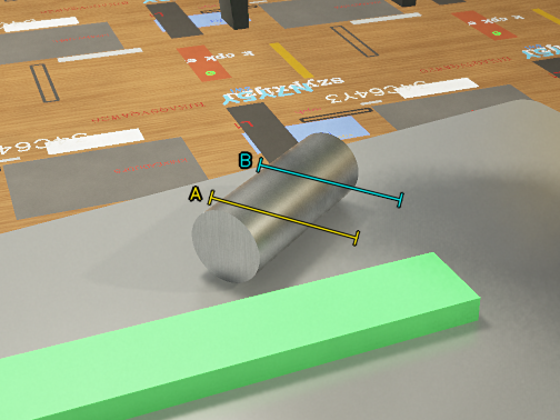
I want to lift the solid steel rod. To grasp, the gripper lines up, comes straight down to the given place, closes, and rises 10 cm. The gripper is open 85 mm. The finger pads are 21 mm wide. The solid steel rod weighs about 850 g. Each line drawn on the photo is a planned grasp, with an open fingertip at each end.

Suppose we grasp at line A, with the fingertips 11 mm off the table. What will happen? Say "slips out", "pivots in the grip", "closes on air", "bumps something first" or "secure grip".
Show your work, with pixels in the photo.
Open fingertips: [210, 197] and [356, 238]
Way in: clear.
The fingers overlap it by 27 mm from their tips.
Width at the pads: 37 mm
Once gripped, the pads press on it head-on.
Weight: about 850 g
Center of mass: [280, 203], 0 mm horizontally from the middle of where it's gripped
The pads can hold that.
Answer: secure grip
